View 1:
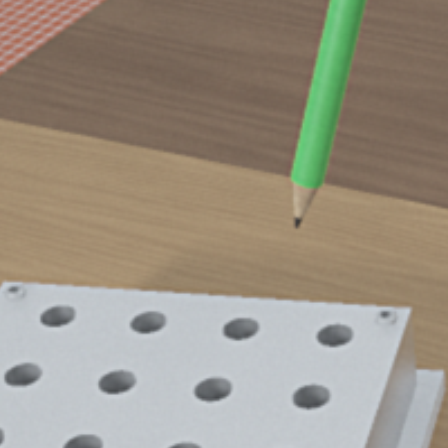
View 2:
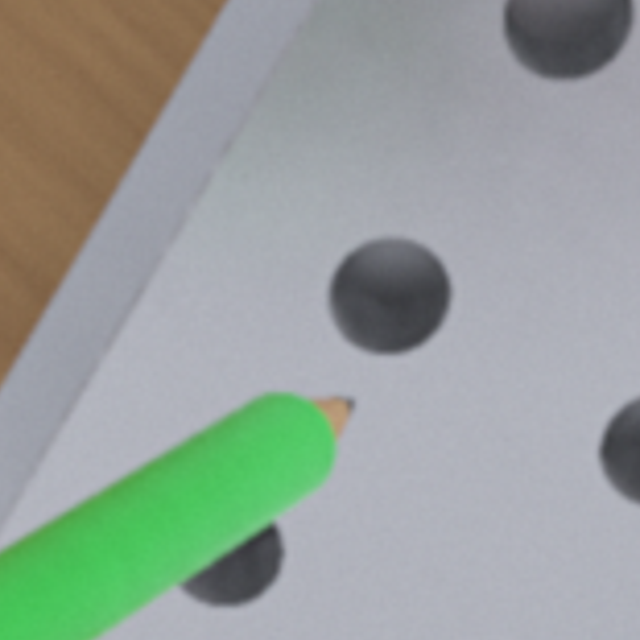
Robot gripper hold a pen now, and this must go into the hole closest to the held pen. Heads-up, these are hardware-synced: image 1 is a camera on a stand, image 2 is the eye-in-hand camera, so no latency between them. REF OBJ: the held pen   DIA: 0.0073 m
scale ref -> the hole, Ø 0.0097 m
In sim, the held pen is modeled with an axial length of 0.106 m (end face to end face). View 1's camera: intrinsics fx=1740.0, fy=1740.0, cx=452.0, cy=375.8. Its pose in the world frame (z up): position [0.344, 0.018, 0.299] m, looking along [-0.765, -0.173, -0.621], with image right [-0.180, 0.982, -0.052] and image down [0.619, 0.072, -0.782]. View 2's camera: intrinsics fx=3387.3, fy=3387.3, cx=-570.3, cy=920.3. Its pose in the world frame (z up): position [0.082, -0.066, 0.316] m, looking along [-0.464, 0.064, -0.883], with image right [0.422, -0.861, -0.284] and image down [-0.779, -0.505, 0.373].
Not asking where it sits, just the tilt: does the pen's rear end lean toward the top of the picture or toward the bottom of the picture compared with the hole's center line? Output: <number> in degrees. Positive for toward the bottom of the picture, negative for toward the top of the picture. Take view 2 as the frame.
2

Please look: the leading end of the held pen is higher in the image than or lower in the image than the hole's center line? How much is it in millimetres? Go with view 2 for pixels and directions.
4 mm higher
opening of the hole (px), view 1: (311, 396)
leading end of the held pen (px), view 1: (296, 227)
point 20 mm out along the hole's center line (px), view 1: (302, 331)
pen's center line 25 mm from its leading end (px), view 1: (319, 127)
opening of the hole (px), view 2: (389, 296)
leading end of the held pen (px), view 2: (350, 402)
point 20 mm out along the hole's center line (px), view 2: (380, 351)
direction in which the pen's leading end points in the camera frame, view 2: [0.57, -0.35, 0.74]
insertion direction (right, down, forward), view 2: [0.28, -0.37, 0.88]
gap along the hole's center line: 52 mm
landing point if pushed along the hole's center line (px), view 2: (379, 250)
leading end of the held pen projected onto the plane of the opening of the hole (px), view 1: (319, 404)

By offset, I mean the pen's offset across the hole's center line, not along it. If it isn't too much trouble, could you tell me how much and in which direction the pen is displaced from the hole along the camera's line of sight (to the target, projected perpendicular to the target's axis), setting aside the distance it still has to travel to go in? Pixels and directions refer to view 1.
3 mm toward the camera

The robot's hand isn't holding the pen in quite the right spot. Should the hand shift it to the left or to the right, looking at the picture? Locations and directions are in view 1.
It should shift it to the left.

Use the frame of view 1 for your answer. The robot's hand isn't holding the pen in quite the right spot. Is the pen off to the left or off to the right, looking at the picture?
It's off to the right.
